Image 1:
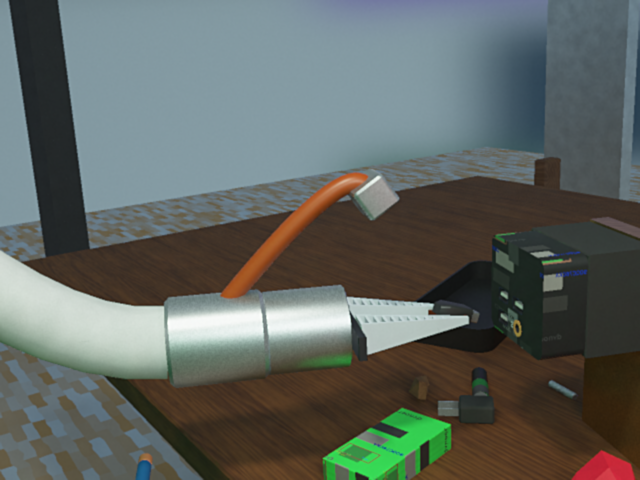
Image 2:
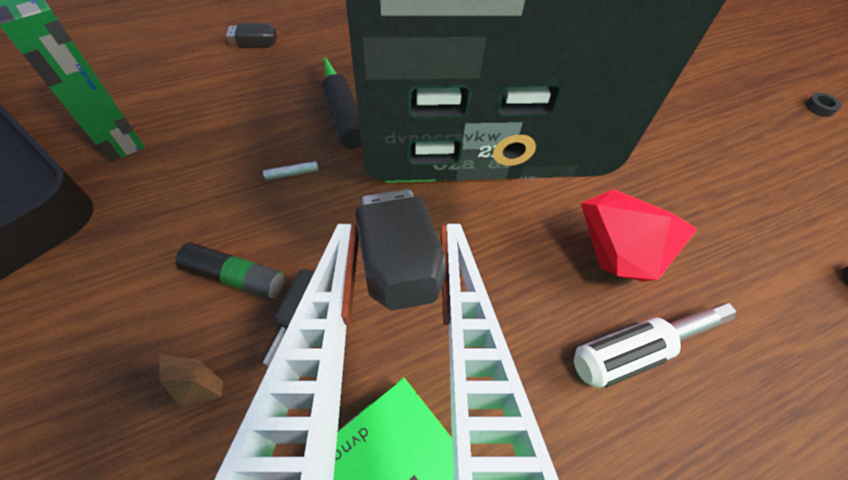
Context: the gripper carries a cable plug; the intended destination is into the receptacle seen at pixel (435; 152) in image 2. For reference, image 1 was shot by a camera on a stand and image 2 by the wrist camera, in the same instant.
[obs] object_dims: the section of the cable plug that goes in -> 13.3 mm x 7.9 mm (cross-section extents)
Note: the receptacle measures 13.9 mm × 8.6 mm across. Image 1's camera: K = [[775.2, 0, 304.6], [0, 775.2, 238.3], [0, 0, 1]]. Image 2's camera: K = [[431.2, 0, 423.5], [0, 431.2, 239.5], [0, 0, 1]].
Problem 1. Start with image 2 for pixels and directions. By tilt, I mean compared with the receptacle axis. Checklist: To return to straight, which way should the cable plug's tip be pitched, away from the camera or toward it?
The tip should be pitched 19° toward the camera.
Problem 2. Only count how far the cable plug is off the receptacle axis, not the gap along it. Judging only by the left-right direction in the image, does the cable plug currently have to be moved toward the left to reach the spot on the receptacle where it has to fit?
No
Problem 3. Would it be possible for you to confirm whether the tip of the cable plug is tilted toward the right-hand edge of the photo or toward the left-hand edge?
It is tilted toward the left-hand edge.
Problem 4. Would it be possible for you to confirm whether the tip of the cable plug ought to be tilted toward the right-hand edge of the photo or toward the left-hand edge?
It ought to be tilted toward the right-hand edge.
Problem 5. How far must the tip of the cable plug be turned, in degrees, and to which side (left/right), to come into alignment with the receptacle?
9 degrees, right
